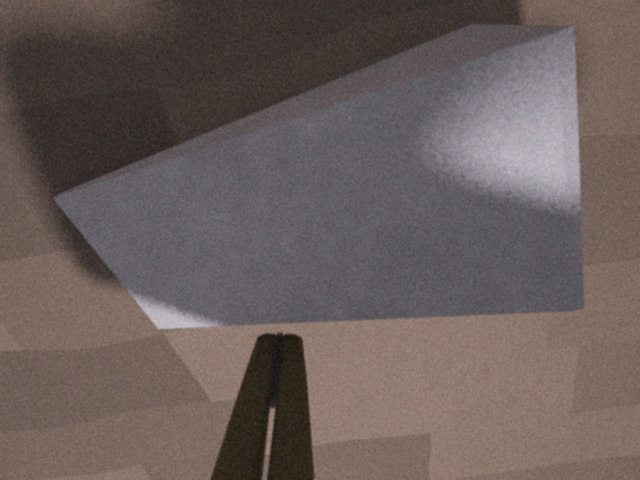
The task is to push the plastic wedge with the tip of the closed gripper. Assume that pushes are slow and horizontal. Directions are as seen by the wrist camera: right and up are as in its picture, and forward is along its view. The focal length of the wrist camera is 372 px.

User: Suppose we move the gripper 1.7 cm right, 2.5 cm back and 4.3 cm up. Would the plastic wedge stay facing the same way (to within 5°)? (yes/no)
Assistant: no
